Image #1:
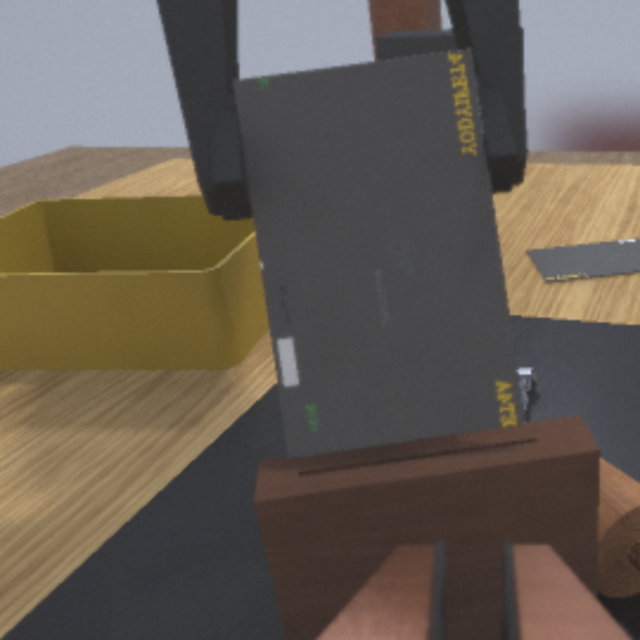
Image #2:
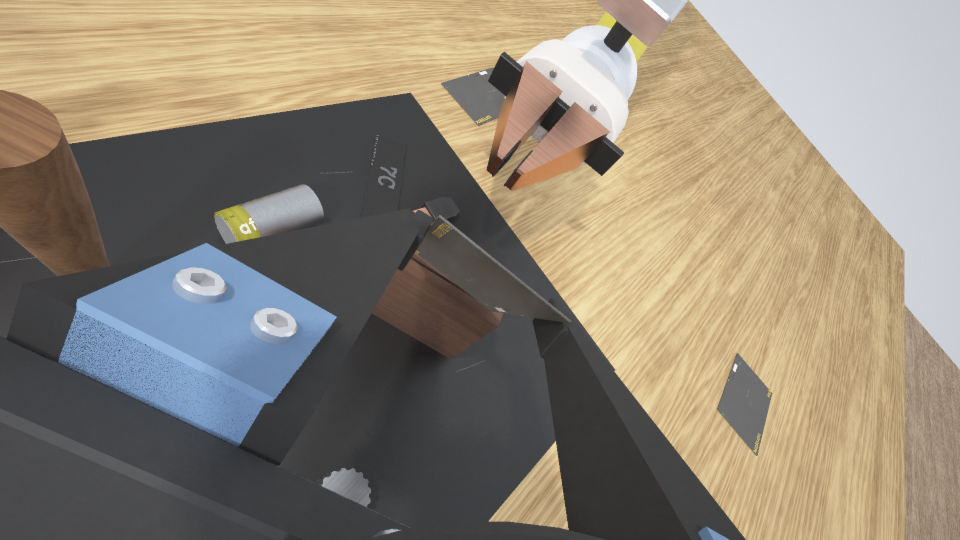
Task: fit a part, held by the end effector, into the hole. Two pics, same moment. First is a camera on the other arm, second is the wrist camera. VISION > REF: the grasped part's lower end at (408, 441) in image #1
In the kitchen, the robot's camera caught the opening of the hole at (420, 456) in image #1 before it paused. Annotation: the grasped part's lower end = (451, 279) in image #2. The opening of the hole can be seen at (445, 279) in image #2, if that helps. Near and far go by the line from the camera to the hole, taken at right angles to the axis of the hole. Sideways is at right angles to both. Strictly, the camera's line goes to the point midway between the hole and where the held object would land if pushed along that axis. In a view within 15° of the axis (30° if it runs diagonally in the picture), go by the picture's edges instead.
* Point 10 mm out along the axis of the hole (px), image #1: (416, 419)
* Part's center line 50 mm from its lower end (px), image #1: (376, 222)
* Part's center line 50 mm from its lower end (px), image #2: (477, 275)
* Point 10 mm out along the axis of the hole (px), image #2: (453, 270)
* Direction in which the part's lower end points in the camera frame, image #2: [-0.28, 0.04, 0.96]
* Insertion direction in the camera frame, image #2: [-0.47, 0.43, 0.77]
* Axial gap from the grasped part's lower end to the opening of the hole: 3.9 mm
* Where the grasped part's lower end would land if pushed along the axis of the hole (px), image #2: (448, 282)
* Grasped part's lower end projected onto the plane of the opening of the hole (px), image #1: (409, 455)
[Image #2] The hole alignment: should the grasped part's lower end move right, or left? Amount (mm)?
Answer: Left, 2.5 mm
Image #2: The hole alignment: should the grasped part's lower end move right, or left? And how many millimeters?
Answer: Left, 2.5 mm
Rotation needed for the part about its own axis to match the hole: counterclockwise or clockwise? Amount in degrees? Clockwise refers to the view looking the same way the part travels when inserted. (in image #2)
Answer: Counterclockwise, 5 degrees
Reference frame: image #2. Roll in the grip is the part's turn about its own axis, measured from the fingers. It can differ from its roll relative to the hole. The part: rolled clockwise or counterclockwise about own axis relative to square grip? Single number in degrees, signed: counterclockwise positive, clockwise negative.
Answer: -5
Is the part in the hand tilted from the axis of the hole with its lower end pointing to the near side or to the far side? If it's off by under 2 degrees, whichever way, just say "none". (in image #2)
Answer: Far side
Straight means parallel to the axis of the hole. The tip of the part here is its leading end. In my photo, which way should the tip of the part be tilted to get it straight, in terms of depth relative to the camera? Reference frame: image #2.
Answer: Toward the camera
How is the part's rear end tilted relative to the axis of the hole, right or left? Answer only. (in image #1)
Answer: Left
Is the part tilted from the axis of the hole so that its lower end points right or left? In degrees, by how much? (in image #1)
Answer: Right, 2 degrees
